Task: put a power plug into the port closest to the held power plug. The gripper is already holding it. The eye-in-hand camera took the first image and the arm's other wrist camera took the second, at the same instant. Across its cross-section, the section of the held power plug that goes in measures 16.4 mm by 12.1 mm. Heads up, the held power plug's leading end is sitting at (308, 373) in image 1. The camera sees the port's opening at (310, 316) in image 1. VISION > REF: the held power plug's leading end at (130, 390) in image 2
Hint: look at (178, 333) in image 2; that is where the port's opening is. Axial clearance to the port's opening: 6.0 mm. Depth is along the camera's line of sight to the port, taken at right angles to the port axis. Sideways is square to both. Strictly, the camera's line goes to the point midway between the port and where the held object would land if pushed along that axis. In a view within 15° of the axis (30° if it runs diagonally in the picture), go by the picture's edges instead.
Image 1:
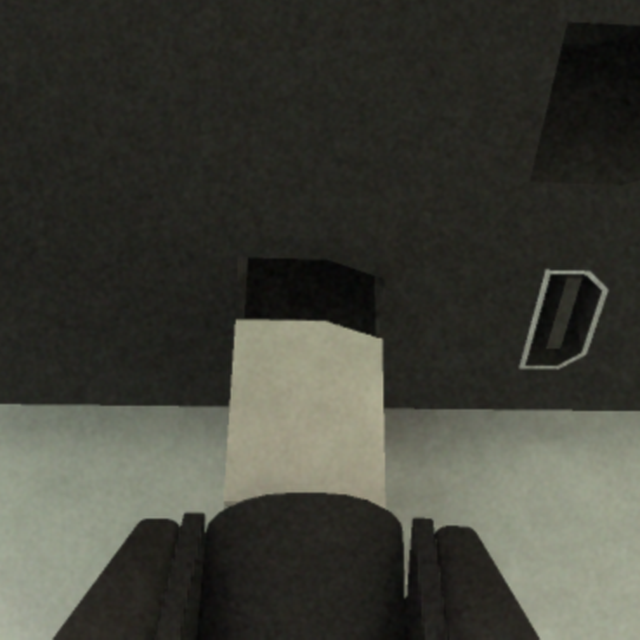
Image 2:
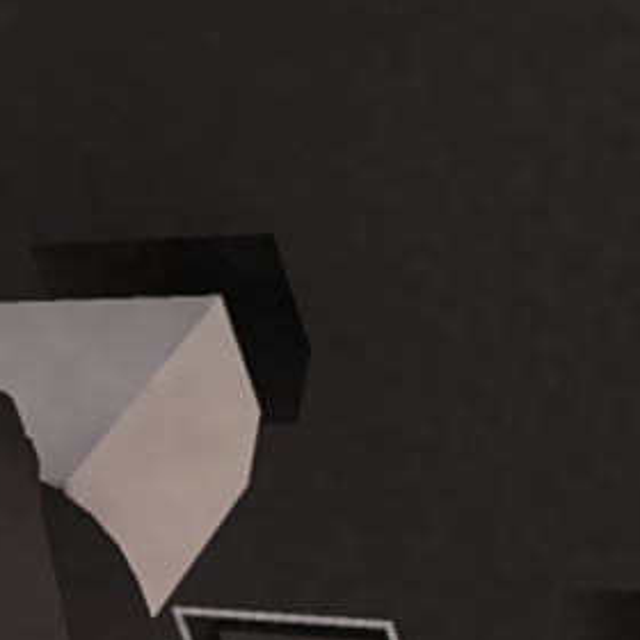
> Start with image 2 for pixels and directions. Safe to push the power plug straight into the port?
Yes. It's lined up and straight, so push it straight in.
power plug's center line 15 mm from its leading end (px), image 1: (304, 532)
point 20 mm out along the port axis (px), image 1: (305, 520)
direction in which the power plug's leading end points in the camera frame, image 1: [-0.05, -0.77, 0.64]
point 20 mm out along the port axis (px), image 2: (0, 546)
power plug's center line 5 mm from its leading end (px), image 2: (86, 442)
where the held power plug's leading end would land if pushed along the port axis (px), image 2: (178, 332)
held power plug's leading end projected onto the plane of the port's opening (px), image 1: (309, 316)
